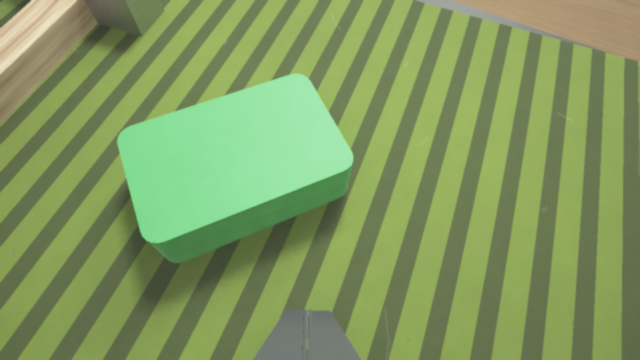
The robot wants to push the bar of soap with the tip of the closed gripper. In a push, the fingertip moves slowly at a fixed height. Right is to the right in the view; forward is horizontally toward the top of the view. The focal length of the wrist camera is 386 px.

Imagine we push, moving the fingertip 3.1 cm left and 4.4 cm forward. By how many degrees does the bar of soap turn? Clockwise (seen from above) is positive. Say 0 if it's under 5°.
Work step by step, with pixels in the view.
The push goes from (307, 315) to (226, 192).
In the view, it goes mostly up.
The center of mass is at (239, 163). Projected to the push's height, it's at (237, 154).
The push's line passes left of the center of mass.
Pushing up, left of the center of mass, turns it clockwise.
Answer: 14
